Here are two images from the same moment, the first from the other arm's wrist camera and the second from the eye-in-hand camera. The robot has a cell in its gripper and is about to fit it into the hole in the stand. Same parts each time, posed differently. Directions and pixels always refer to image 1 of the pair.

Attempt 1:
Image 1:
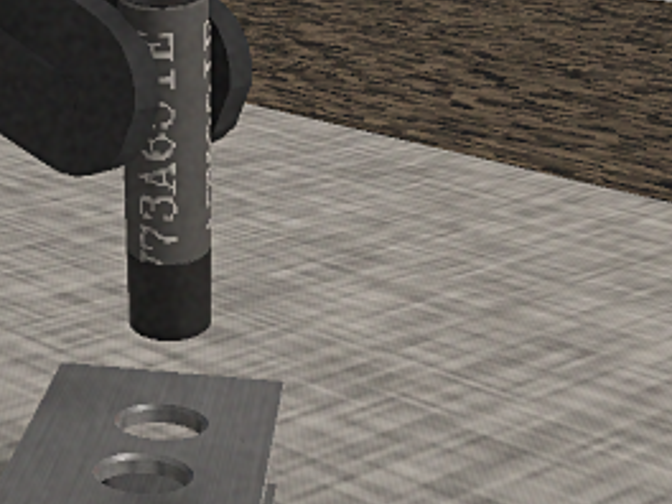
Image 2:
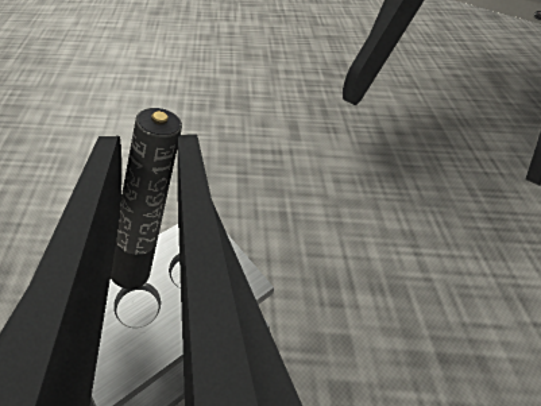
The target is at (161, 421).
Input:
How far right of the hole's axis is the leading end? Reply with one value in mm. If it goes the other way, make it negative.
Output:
1
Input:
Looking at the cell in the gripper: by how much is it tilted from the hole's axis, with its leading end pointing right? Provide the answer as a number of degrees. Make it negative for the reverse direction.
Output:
3.4
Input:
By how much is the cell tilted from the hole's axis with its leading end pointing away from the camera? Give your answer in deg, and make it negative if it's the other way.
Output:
10.6
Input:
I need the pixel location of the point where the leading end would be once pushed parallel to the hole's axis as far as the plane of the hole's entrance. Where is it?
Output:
(165, 416)

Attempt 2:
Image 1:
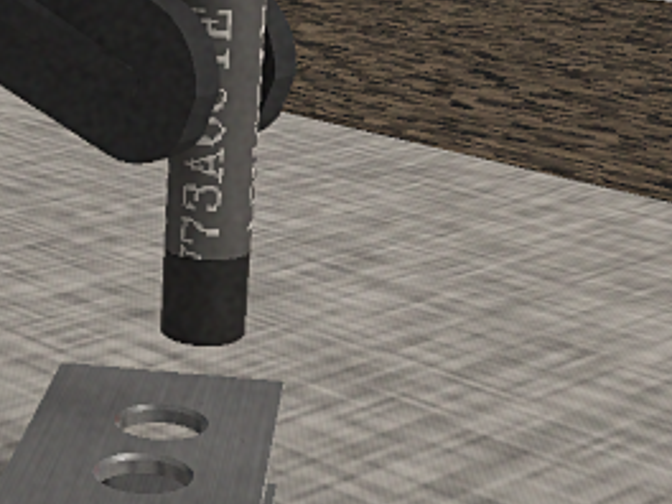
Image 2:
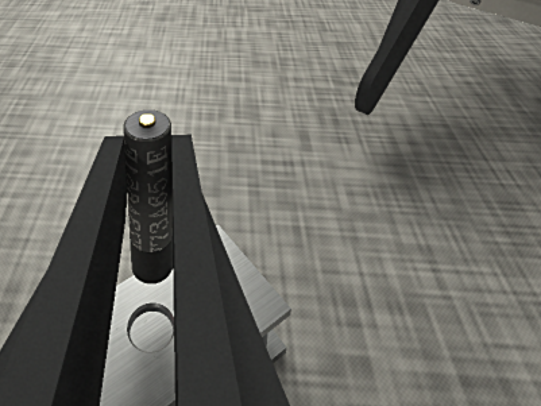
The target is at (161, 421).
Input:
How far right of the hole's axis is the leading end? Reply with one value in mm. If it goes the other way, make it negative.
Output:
5
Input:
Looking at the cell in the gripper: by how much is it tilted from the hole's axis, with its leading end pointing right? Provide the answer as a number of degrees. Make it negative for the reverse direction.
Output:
-0.2
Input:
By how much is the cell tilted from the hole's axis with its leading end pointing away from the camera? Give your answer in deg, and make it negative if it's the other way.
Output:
-0.2
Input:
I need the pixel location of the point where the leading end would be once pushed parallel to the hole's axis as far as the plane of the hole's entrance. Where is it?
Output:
(196, 435)

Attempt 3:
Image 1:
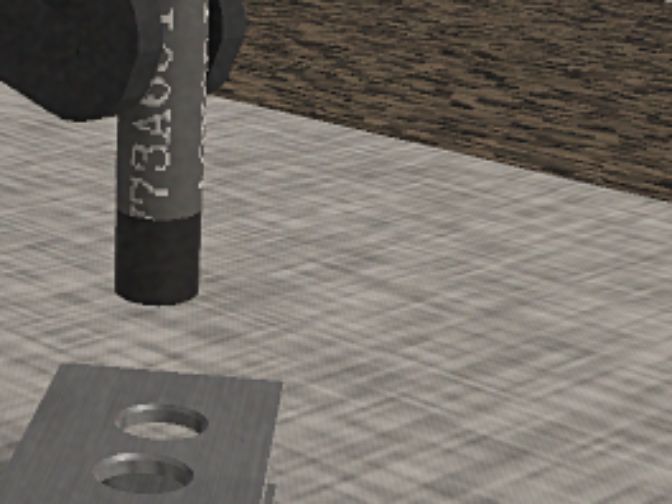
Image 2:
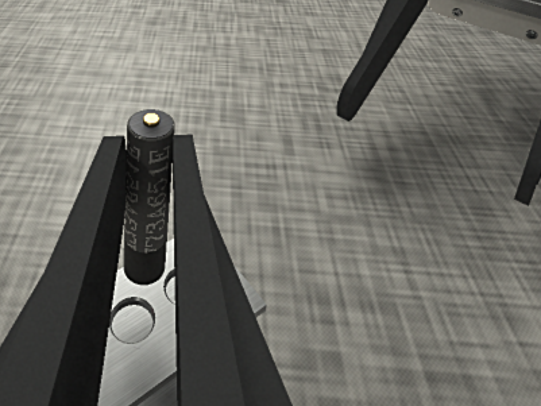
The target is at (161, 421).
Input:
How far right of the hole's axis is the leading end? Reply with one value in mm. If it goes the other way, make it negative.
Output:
-1
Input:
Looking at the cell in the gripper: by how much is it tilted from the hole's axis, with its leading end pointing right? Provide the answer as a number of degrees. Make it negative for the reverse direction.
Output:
0.9
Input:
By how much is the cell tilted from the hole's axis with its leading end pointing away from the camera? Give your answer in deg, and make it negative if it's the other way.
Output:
1.9
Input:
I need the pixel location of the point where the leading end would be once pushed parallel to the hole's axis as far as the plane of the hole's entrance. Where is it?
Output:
(150, 429)

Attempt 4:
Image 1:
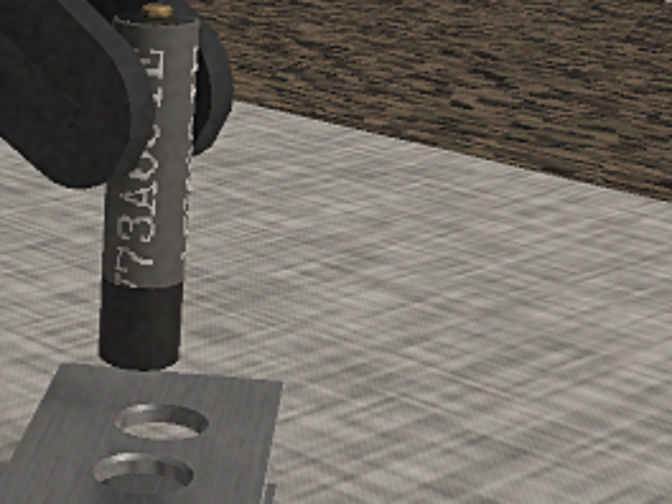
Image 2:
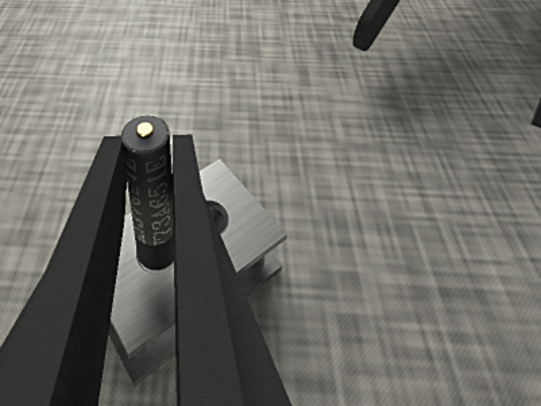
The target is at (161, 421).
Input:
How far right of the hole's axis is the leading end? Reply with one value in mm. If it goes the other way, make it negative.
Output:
-3
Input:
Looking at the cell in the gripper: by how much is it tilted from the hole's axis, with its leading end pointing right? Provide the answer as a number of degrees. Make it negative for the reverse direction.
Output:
-0.6
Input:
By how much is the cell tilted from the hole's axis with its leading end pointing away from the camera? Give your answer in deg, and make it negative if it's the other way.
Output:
-0.7
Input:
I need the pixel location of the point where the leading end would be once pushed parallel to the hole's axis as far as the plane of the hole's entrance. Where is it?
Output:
(136, 412)

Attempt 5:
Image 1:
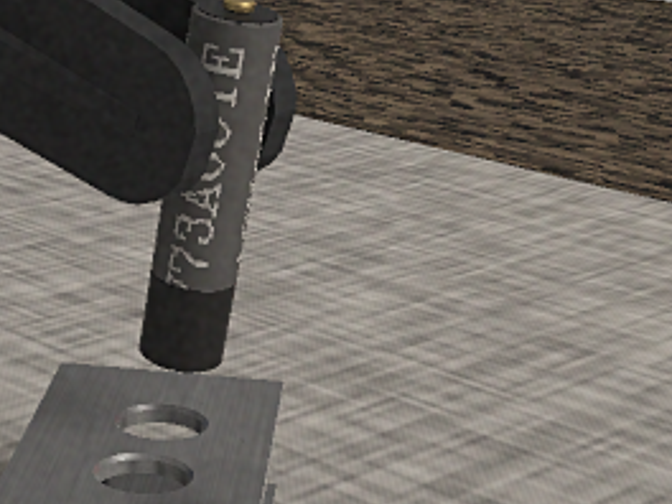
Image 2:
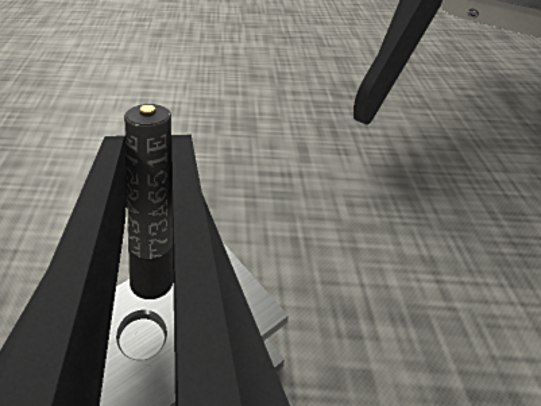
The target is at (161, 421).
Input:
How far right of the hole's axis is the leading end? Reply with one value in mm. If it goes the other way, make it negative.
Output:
2
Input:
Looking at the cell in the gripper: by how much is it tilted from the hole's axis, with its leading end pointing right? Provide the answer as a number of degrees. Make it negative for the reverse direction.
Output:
-6.0
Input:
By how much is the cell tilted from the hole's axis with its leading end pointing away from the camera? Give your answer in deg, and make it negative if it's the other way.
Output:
4.5
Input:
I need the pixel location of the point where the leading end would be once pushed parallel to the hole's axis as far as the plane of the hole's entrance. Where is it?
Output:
(176, 435)

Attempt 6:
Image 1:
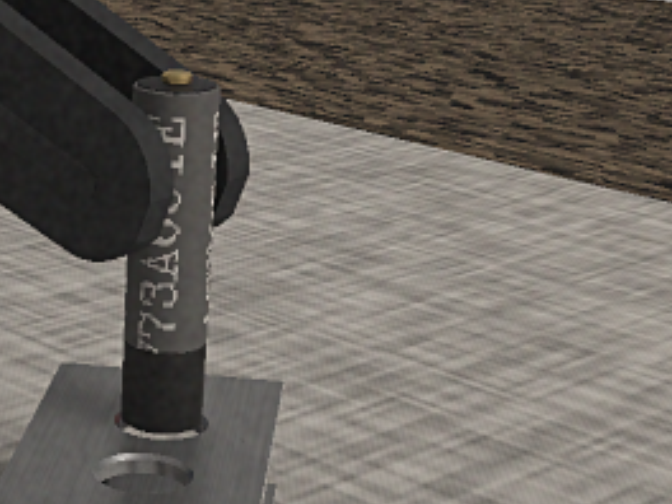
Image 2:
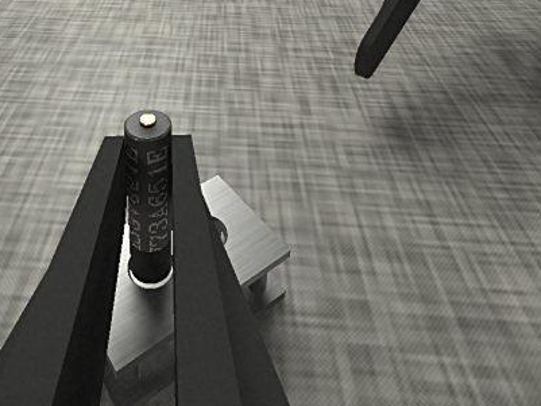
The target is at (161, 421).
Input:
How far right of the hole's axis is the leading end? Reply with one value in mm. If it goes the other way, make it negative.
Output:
0
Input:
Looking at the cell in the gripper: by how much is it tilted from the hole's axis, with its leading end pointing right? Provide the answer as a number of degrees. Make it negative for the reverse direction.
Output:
0.0
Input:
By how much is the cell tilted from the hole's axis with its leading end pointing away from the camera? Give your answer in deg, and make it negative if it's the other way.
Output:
0.0
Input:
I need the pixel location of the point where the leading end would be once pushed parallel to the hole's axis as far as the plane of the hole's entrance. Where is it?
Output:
(161, 421)
